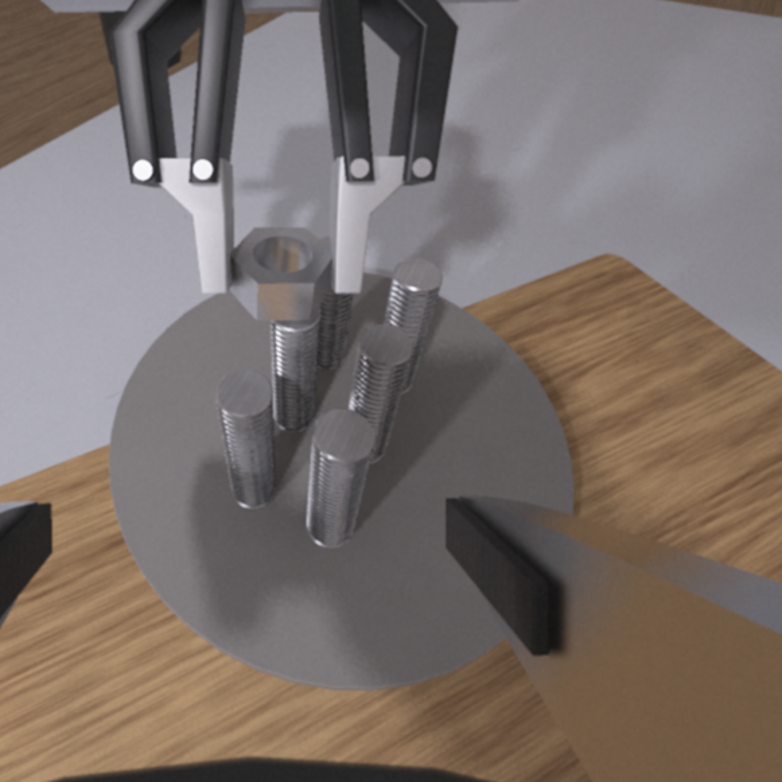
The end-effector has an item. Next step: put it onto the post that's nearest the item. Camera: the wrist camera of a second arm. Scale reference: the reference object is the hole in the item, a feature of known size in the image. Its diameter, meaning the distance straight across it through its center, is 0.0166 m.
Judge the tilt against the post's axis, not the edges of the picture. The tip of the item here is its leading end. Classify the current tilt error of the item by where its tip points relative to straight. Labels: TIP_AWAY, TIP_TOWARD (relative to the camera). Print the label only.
TIP_TOWARD
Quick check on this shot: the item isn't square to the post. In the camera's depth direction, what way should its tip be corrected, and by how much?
Away from the camera, 4°
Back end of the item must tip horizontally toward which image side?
Left
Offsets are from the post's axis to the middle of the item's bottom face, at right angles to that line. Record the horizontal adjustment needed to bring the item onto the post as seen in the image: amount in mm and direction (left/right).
4.6 mm right
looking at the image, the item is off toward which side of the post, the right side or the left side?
the left side
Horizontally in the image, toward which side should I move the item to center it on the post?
The right.
